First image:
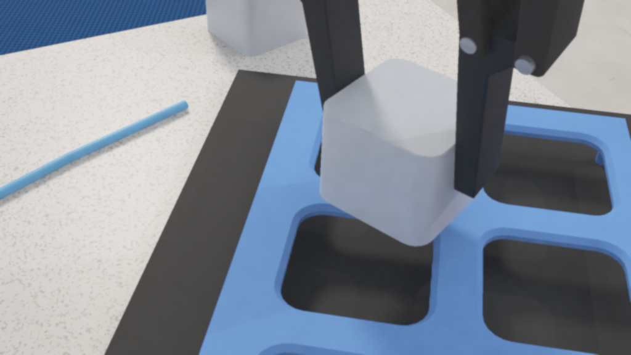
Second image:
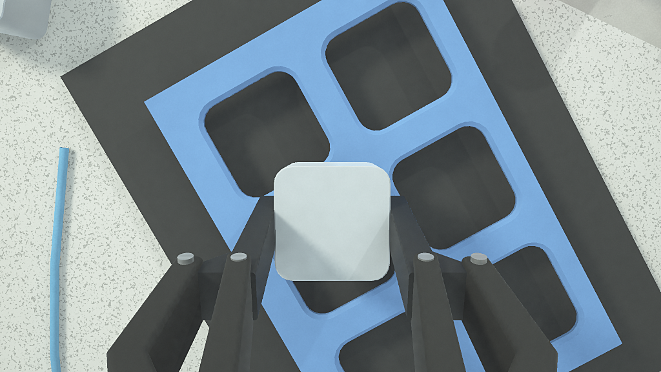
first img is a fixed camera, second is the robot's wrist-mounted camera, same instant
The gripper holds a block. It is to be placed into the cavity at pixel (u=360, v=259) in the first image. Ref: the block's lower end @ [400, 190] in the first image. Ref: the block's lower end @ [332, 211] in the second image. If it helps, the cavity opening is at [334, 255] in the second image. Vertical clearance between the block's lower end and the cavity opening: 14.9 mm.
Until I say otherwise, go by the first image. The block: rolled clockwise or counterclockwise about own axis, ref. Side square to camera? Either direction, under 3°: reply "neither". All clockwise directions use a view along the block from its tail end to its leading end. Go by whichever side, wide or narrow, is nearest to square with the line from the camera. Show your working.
Across its leading end, its midline runs from [351, 165] to [454, 217]
Square to the camera, that would run from [339, 182] to [463, 198]
So it's rolled about 29° clockwise
Answer: Clockwise

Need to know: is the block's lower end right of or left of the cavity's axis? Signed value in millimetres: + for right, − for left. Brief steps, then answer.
Leading end at [400, 190], cavity at [360, 259]
Gap along the axis ≈ 14.9 mm
Pushed straight in, it lands at [396, 222]
Its miss has a component of 31.9 px right
Scale that way ≈ 2.95 px/mm
Offset = 31.9 / 2.95 = 10.8 mm
Answer: 10.8

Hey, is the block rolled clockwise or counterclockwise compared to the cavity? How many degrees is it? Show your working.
Across its leading end, its midline runs from [351, 165] to [454, 217]
Matched to the cavity, that would run from [339, 182] to [463, 198]
So it's rolled about 29° clockwise
Answer: 29° clockwise

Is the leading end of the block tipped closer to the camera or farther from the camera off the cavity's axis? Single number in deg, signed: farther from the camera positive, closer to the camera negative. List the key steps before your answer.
Leading end at [400, 190]
30 mm back along its center line: [410, 117]
If it were straight, that would be at [410, 117]
The difference has a component of 0.0 px closer to the camera
At about 1.8 px/mm, that's 0.0 / 1.8 = 0.0 mm
Its tail end leans asin(0.0 / 30) = 0° that way
Answer: 0

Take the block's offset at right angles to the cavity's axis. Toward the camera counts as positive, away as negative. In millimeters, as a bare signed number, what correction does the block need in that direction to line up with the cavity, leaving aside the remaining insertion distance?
20.3

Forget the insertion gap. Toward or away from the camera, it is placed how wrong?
Too far away from the camera
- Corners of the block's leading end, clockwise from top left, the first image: [313, 194], [385, 138], [486, 186], [419, 251]
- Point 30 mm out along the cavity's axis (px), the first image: [366, 190]
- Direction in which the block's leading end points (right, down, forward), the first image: [-0.03, 0.78, 0.63]
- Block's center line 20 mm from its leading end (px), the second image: [332, 218]
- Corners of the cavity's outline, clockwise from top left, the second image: [264, 236], [354, 186], [403, 274], [314, 322]
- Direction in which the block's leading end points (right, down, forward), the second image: [0.00, -0.09, 1.00]
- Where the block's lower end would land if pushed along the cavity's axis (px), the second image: [332, 206]
